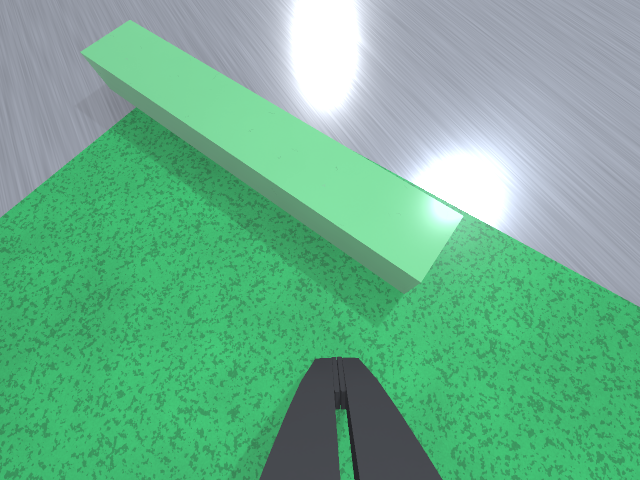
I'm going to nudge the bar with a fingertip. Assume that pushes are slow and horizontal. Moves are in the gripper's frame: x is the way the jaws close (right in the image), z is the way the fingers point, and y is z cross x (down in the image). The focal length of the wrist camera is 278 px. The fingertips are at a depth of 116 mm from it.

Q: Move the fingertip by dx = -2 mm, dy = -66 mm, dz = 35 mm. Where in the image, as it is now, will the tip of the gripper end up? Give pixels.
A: (328, 205)

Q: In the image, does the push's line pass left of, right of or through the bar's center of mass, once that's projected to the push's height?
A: Right of it

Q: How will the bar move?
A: It slides, and turns counterclockwise by about 10° (seen from above).
